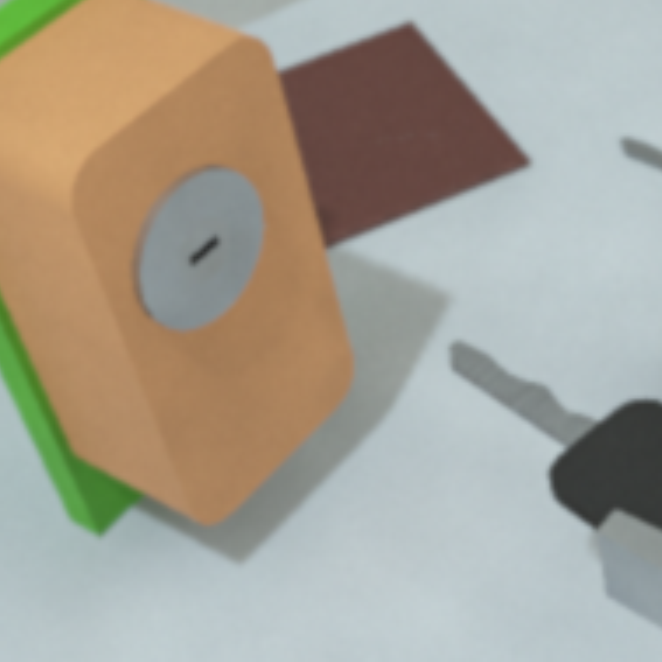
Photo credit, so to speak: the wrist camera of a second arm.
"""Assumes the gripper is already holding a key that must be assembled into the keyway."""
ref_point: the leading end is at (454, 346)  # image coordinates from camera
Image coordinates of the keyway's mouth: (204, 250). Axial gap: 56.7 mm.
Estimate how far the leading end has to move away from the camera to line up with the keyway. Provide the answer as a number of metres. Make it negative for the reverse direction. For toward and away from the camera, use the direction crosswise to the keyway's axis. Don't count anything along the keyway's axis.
0.0000

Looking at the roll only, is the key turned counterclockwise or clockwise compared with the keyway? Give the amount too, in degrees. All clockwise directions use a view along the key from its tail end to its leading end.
Hard to tell from this view: somewhere between 26° clockwise and 7° counterclockwise. I'd look again from closer, or from another side.

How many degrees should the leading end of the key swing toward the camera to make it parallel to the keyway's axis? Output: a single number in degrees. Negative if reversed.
+6

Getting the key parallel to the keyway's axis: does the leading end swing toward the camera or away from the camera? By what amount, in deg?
toward, 6°

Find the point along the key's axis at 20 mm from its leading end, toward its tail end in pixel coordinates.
(537, 402)

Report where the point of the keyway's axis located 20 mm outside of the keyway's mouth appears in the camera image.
(285, 286)

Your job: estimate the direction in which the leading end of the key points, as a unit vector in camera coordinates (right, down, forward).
[-0.71, -0.46, 0.54]

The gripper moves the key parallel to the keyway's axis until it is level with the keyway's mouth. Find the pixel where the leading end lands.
(209, 239)
